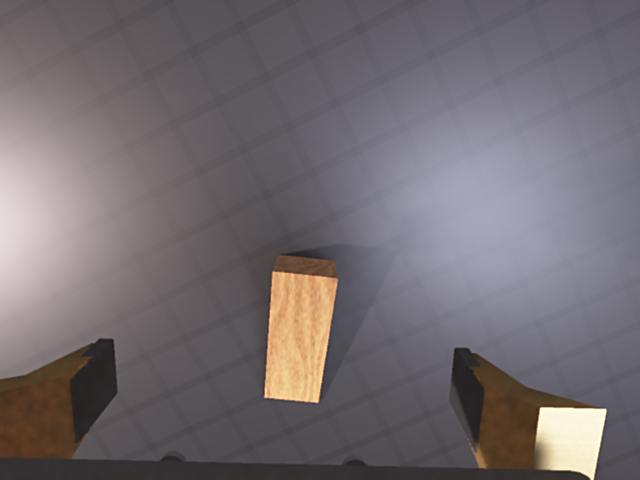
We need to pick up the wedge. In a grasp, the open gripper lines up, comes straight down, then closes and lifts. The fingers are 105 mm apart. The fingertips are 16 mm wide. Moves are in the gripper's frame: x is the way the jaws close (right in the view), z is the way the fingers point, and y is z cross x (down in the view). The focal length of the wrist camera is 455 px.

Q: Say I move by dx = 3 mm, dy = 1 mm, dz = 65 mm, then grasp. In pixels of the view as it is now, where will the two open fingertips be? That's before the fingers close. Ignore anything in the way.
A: (184, 297) and (415, 303)

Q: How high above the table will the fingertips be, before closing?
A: 36 mm

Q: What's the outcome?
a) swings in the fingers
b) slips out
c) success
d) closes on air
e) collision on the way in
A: d

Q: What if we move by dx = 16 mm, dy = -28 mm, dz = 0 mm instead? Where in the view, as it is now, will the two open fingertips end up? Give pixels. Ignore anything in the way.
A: (165, 281) and (513, 291)

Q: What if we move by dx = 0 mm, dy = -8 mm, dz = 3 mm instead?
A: (120, 338) and (451, 347)

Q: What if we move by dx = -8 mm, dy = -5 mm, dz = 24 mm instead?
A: (123, 319) and (412, 327)

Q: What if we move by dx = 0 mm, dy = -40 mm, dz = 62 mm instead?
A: (172, 210) and (418, 217)

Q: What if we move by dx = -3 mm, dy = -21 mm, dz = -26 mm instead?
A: (54, 339) and (476, 350)
